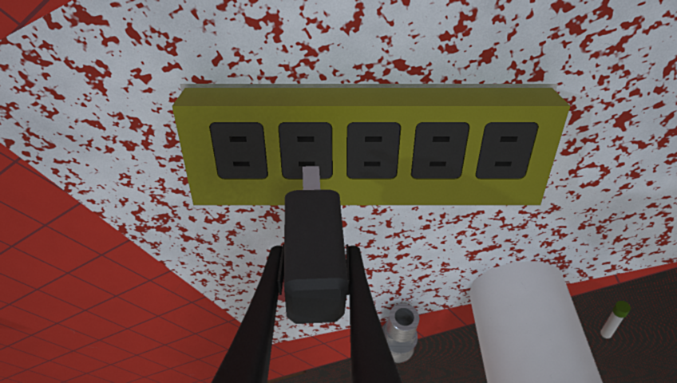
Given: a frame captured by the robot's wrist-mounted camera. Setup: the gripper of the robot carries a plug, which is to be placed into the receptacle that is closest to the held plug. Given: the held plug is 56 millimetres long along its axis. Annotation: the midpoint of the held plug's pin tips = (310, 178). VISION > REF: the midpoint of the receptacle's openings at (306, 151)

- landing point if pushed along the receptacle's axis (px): (313, 146)
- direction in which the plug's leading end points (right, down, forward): [-0.07, -0.75, 0.66]
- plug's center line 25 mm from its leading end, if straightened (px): (307, 216)
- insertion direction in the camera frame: [0.00, -0.56, 0.83]
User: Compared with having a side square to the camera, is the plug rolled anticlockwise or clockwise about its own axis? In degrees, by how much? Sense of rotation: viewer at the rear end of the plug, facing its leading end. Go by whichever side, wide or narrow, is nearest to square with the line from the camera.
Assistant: 2 degrees clockwise
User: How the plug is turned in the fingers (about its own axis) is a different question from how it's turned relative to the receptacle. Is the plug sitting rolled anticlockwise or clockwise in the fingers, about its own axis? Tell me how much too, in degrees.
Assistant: 3 degrees clockwise
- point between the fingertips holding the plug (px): (315, 251)
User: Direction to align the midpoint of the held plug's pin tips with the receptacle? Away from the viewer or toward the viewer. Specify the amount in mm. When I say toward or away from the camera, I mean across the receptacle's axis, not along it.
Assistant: 3 mm away
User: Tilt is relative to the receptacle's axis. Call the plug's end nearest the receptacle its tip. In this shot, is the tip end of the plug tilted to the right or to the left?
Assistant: It's tilted to the left.
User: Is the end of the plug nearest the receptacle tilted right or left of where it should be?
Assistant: left
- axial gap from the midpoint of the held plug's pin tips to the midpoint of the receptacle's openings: 26 mm
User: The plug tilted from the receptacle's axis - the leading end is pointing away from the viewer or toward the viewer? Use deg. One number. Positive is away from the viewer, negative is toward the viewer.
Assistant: -14
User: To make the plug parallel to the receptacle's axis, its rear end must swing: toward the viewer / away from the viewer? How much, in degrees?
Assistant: 14 degrees toward
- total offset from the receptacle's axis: 4 mm
